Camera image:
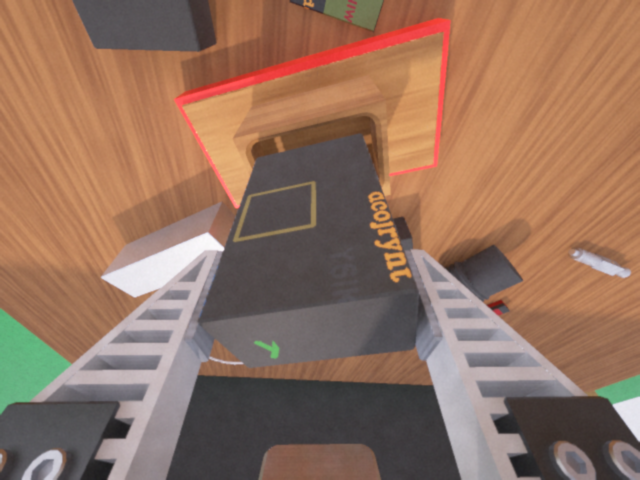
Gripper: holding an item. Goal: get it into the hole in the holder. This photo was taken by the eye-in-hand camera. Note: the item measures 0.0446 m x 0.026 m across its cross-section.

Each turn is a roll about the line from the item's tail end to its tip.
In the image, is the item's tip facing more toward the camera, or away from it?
away
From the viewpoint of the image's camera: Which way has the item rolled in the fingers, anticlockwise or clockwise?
anticlockwise
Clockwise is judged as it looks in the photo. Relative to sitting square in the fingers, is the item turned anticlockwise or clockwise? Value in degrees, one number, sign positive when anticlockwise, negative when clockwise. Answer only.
14
